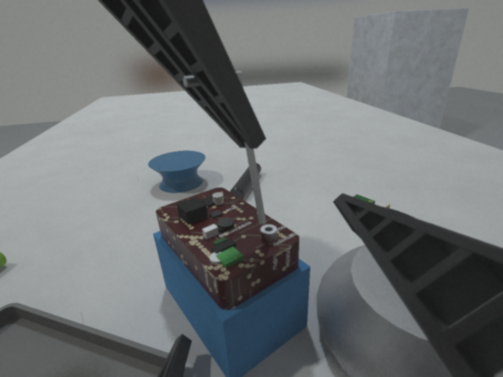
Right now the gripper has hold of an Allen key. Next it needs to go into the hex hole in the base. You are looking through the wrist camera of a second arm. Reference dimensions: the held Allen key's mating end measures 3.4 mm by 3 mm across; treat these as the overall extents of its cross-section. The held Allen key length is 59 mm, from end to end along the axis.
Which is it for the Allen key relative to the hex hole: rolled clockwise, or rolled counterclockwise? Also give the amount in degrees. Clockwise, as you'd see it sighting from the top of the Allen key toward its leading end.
Can't tell exactly from this view: somewhere between 15° clockwise and 35° counterclockwise. A closer look or another angle would help.

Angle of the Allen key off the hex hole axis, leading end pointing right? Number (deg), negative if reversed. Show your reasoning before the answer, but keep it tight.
Leading end at [262, 222]
50 mm back along its center line: [240, 97]
If it were straight, that would be at [257, 97]
The difference has a component of 18.1 px left
At about 2.85 px/mm, that's 18.1 / 2.85 = 6.4 mm
Its top leans asin(6.4 / 50) = 7° that way, so its leading end points right
Answer: 7

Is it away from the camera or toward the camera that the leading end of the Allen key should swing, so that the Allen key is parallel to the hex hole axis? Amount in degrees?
Away, 11°

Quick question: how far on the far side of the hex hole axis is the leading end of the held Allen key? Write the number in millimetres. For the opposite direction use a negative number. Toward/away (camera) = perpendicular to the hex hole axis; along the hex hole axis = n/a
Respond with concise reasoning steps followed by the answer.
Leading end at [262, 222], hex hole at [268, 229]
Gap along the axis ≈ 4.3 mm
Pushed straight in, it lands at [262, 231]
Its miss has a component of 2.3 px toward the camera
Scale that way ≈ 1.37 px/mm
Offset = 2.3 / 1.37 = 1.7 mm
Answer: -1.7
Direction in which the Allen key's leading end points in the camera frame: [0.17, 0.95, 0.27]
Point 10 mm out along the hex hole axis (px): [268, 208]
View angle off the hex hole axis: 55°
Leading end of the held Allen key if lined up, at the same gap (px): [268, 220]
